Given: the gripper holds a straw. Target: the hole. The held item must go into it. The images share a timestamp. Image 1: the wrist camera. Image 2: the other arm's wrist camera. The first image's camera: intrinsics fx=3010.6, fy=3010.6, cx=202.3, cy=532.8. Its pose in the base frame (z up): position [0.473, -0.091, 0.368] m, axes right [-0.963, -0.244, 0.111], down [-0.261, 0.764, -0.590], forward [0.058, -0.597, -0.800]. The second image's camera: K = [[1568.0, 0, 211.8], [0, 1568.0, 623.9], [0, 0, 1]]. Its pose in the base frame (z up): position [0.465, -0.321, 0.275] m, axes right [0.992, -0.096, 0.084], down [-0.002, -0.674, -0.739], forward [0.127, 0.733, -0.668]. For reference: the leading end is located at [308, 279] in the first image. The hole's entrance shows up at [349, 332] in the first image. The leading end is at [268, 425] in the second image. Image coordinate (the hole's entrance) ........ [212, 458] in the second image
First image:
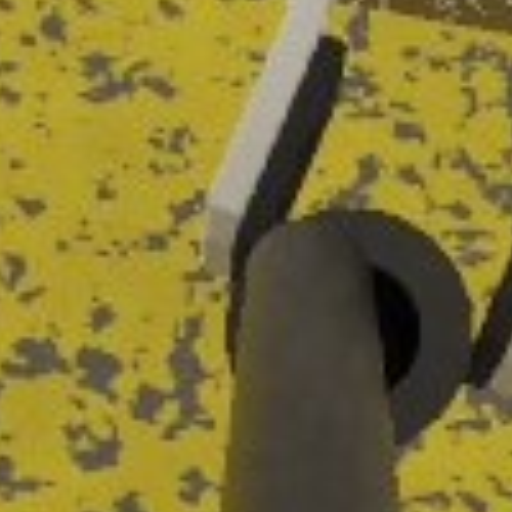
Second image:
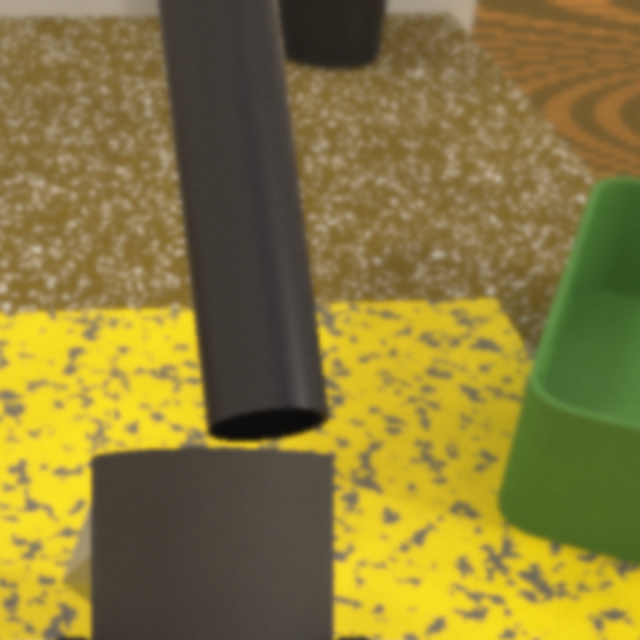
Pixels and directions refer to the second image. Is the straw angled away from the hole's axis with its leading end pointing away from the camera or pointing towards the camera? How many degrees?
towards, 9°

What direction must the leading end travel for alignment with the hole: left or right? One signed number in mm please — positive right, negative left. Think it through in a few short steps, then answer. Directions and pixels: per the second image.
Leading end at [268, 425], hole at [212, 458]
Gap along the axis ≈ 2.1 mm
Pushed straight in, it lands at [268, 455]
Its miss has a component of 55.9 px right
Scale that way ≈ 14.01 px/mm
Offset = 55.9 / 14.01 = 4.0 mm
=> -4.0

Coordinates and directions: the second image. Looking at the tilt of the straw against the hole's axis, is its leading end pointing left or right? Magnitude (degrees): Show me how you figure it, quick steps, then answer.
Leading end at [268, 425]
20 mm back along its center line: [235, 158]
If it were straight, that would be at [268, 140]
The difference has a component of 32.1 px left
At about 14.01 px/mm, that's 32.1 / 14.01 = 2.3 mm
Its rear end leans asin(2.3 / 20) = 7° that way, so its leading end points right
=> right, 7°

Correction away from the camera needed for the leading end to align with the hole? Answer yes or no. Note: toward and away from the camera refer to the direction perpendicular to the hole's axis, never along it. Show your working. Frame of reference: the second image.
Leading end at [268, 425], hole at [212, 458]
Gap along the axis ≈ 2.1 mm
Pushed straight in, it lands at [268, 455]
Its miss has a component of 2.8 px towards the camera
Scale that way ≈ 1.24 px/mm
Offset = 2.8 / 1.24 = 2.3 mm
=> yes
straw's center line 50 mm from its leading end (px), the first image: [309, 436]
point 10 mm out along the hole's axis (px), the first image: [344, 331]
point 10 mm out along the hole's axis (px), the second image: [212, 319]
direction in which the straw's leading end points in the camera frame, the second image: [0.11, 0.98, -0.14]
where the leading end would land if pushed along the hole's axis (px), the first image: [309, 280]

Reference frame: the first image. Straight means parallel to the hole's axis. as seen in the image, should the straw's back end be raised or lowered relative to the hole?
it should be raised.

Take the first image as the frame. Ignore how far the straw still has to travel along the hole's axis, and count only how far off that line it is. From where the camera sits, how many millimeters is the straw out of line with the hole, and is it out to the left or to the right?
2.8 mm, to the left

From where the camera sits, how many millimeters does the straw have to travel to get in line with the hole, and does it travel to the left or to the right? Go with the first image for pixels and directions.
2.8 mm, to the right
